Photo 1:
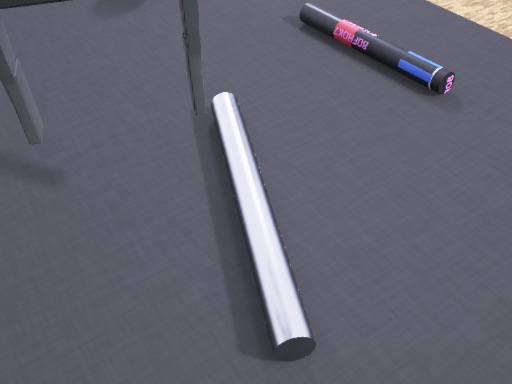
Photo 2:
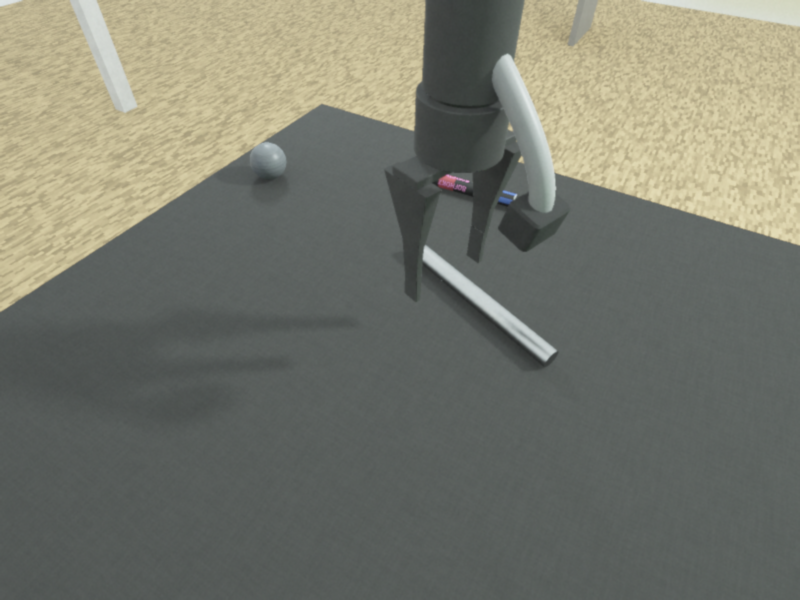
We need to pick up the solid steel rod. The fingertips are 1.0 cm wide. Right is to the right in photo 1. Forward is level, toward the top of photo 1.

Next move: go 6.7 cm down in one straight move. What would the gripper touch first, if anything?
Nothing
